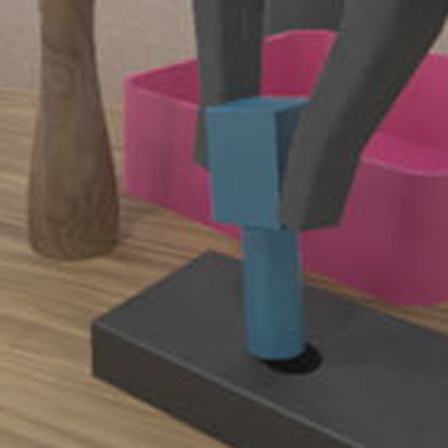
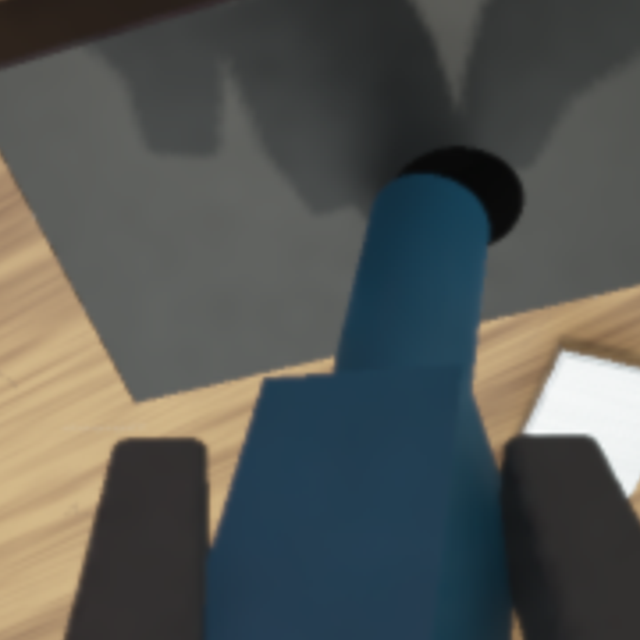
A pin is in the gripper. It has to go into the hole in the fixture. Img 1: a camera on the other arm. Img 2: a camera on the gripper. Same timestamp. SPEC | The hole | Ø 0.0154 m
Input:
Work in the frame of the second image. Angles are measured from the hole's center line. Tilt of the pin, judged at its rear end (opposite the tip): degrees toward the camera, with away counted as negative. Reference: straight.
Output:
4°

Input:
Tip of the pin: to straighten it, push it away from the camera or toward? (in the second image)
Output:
Toward

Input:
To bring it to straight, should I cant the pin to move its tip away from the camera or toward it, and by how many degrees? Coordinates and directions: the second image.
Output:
Tip toward the camera, 4°

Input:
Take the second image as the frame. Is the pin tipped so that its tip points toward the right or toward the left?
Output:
Its tip points toward the right.

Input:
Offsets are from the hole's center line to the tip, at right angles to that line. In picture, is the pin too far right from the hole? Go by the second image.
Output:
No

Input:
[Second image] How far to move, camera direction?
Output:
1.5 mm toward the camera.

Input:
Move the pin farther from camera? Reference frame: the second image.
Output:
No

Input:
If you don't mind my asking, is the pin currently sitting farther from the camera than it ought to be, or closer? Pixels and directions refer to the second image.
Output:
farther
